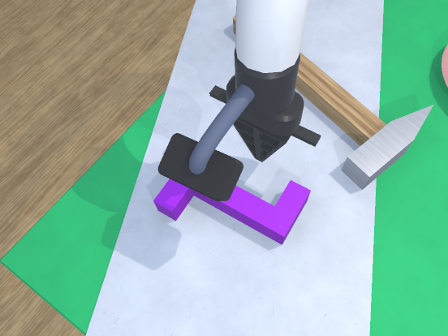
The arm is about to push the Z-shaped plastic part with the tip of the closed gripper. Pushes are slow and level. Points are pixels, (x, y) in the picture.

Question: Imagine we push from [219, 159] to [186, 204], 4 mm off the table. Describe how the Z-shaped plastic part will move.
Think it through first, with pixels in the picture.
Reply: In the picture, it goes mostly down.
The center of mass is at [232, 200].
The push's line passes left of the center of mass.
Pushing down, left of the center of mass, turns it counterclockwise.
Answer: It slides, and turns counterclockwise by about 30° (seen from above).
